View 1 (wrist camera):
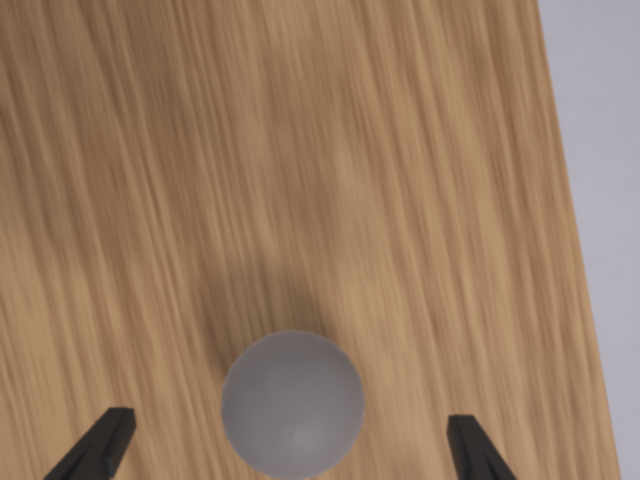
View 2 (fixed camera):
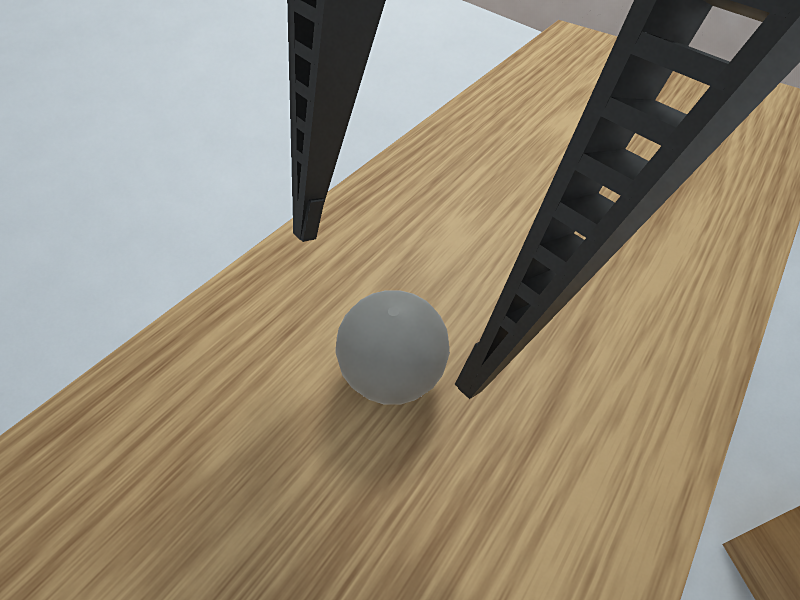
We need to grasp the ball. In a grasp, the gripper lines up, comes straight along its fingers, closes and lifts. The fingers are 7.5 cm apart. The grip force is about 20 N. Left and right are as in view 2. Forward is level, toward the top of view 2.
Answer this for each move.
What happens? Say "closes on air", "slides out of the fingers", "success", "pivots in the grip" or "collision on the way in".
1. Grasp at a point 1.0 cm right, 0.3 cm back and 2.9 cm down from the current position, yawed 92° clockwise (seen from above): success
